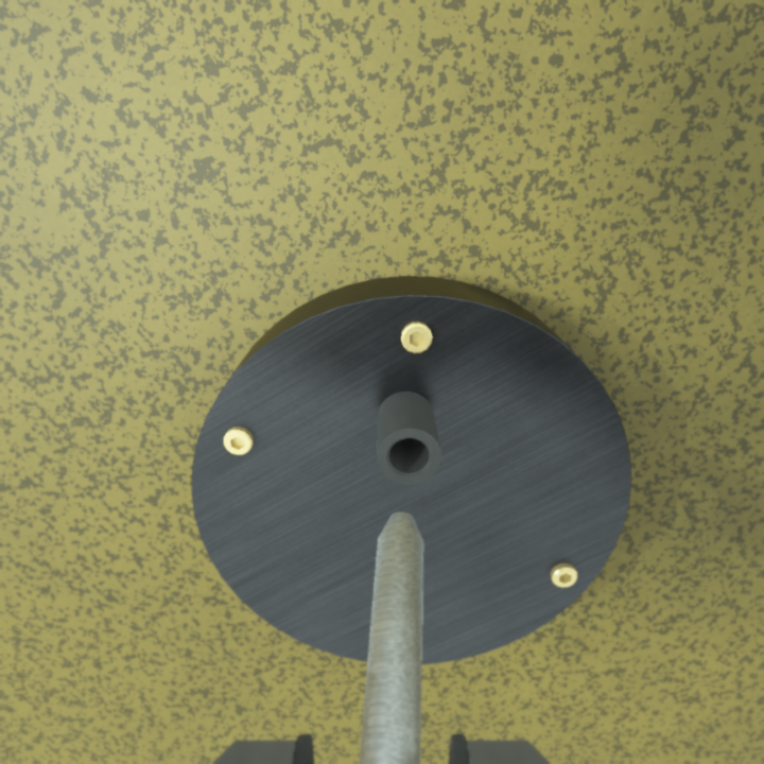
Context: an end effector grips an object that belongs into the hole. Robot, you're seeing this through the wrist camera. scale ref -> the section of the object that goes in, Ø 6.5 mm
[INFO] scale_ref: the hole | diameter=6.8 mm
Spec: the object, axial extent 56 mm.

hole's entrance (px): (409, 457)
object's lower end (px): (401, 518)
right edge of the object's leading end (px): (413, 518)
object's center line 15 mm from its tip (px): (396, 621)
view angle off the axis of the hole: 31 degrees
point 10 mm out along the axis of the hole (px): (412, 491)
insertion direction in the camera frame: [0.00, -0.39, 0.92]
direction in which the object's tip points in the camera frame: [0.07, -0.69, 0.72]
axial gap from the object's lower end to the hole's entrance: 14 mm
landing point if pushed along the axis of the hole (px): (398, 466)
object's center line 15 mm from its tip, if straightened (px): (406, 595)
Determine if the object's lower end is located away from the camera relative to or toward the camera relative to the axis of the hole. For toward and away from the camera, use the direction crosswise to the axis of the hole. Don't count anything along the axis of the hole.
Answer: away
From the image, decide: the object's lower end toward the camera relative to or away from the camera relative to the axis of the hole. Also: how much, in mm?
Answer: 2 mm away
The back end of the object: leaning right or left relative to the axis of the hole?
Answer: left
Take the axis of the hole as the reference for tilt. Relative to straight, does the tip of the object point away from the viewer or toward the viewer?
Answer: toward
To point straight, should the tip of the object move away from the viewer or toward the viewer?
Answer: away
